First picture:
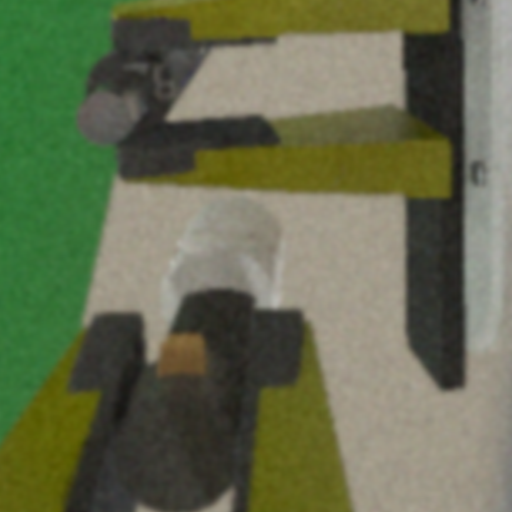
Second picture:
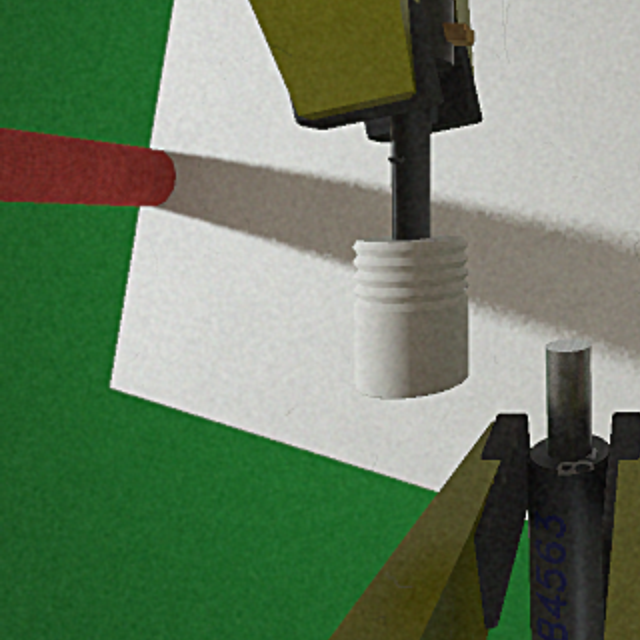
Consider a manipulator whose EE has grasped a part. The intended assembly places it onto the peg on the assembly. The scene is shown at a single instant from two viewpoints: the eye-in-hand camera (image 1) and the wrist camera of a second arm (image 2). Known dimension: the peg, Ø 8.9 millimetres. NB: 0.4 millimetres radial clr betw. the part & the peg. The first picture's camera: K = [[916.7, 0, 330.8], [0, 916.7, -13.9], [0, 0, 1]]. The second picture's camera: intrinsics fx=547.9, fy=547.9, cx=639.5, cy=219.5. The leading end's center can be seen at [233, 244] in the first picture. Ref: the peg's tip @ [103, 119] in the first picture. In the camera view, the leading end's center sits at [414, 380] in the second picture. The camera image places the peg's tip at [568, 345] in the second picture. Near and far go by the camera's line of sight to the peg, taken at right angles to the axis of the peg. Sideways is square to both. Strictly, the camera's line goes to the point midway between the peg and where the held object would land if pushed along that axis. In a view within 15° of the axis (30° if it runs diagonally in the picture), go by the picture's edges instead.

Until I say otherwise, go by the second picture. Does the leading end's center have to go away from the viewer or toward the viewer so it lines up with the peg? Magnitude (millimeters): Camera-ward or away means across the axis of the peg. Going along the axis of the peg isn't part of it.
14 mm away
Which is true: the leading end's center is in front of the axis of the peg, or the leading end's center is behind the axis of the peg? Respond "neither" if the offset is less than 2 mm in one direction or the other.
In front
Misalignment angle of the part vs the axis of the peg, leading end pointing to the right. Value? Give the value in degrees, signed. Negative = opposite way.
-1
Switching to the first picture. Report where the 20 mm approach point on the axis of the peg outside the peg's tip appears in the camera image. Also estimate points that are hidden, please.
[72, 152]
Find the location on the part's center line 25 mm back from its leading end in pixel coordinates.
[216, 308]
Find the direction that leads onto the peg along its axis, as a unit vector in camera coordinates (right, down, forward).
[-0.02, -0.09, 1.00]
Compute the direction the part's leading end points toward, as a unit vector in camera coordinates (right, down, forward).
[-0.01, -0.07, 1.00]
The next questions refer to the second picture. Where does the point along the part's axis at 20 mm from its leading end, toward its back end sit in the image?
[413, 255]
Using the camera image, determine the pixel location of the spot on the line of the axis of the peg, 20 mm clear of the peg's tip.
[566, 243]
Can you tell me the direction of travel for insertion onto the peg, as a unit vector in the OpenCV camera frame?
[0.01, 1.00, 0.05]
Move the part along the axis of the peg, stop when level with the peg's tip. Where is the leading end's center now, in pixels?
[414, 382]
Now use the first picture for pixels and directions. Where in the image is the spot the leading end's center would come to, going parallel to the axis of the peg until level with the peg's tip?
[234, 243]
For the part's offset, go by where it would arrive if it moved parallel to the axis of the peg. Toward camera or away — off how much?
9 mm away from the camera.
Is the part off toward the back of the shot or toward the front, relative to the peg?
Toward the back
